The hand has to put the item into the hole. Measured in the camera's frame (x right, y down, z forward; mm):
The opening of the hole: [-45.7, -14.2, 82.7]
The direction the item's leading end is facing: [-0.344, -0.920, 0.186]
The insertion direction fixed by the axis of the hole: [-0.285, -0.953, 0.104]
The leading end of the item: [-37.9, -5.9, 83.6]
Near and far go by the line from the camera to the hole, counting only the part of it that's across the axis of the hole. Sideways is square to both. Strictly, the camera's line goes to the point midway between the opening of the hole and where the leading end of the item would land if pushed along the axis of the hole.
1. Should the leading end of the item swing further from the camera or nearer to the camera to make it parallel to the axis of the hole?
nearer
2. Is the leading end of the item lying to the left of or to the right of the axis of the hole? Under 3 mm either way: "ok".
right
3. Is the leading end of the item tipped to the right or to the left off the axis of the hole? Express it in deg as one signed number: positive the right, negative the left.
-1
